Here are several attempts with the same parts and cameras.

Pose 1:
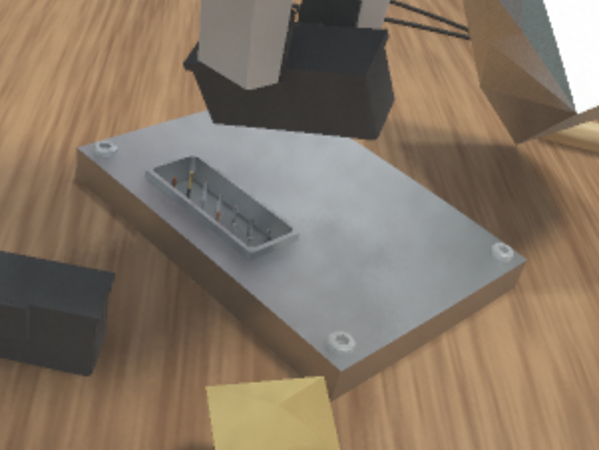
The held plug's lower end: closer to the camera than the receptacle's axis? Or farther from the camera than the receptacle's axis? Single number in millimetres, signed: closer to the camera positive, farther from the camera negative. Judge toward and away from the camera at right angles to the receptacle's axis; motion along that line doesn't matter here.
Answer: +14
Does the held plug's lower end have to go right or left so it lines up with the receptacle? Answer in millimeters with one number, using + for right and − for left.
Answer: -15
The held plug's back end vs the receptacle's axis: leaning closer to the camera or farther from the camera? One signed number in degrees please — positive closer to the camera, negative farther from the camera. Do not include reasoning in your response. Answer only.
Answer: +15
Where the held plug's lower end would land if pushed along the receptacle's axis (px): (273, 241)

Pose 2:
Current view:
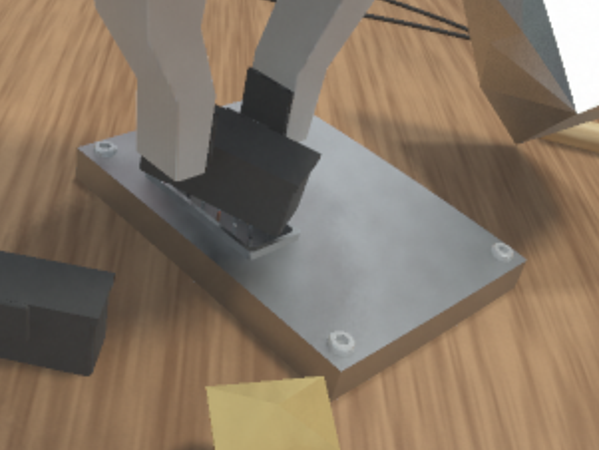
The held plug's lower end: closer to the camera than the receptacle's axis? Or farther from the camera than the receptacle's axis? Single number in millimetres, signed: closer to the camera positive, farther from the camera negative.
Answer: +2
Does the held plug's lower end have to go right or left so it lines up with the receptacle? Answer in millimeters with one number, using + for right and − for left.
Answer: +1
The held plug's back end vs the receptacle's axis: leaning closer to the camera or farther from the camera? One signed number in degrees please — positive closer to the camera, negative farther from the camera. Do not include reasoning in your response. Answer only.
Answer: +8
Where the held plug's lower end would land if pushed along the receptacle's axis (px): (216, 202)
